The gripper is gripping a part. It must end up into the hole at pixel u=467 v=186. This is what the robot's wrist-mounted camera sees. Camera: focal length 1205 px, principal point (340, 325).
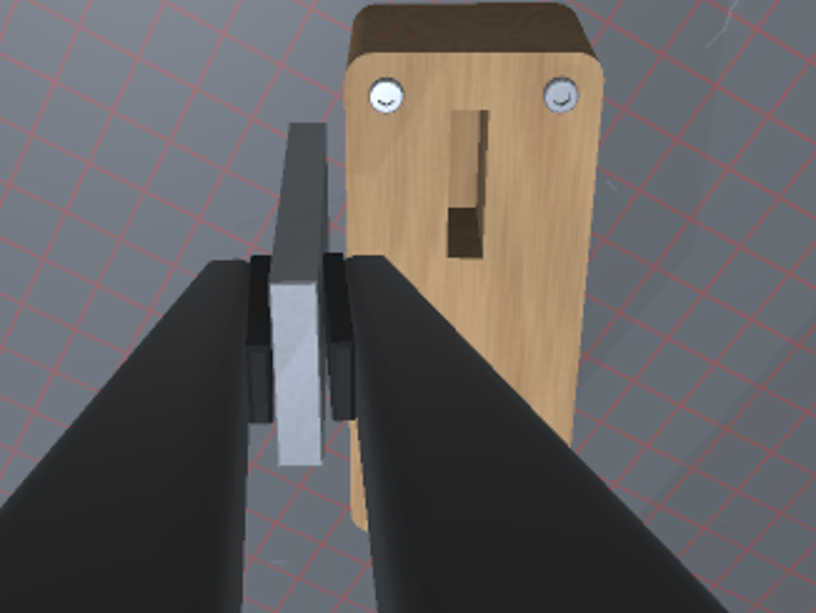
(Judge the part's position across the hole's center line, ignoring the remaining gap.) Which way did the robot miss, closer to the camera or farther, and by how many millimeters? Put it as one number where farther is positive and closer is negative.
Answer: -0.7 mm

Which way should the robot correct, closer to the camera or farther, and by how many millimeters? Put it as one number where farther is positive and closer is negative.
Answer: +0.7 mm

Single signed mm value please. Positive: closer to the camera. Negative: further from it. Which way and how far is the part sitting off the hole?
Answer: 0.7

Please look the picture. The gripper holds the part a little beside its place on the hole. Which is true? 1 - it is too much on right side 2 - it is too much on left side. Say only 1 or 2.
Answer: 2

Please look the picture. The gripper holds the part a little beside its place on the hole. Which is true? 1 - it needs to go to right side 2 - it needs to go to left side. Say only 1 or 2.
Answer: 1

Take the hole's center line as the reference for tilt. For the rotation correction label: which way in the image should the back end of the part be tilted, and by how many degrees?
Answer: Left, 2°
